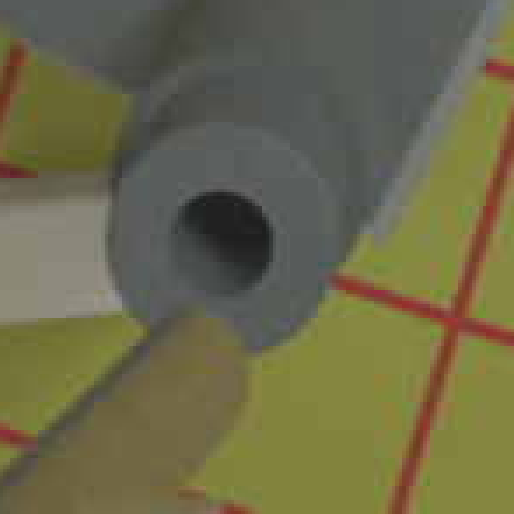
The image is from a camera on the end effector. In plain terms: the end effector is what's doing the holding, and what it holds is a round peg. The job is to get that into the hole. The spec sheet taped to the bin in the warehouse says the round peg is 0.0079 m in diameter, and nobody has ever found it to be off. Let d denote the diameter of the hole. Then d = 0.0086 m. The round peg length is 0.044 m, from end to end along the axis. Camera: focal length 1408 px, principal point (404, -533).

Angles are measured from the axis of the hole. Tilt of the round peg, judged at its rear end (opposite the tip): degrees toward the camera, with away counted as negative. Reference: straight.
5°
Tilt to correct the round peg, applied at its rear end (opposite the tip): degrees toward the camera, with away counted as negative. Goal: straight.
-5°
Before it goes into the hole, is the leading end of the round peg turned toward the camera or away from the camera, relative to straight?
away
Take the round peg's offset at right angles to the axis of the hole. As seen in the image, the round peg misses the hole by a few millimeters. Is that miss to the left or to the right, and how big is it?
To the right, 1 mm
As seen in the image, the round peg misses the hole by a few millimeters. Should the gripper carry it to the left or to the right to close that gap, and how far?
To the left, 1 mm
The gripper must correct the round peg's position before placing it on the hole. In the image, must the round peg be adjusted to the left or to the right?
To the left
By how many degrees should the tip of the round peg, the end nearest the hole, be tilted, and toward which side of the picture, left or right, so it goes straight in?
15° to the left
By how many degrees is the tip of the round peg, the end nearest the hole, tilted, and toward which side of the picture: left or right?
15° to the right
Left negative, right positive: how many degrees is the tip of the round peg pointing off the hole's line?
15°
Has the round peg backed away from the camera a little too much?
No
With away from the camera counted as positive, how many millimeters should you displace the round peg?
4 mm
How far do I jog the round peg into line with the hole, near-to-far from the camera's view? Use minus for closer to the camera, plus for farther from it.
+4 mm
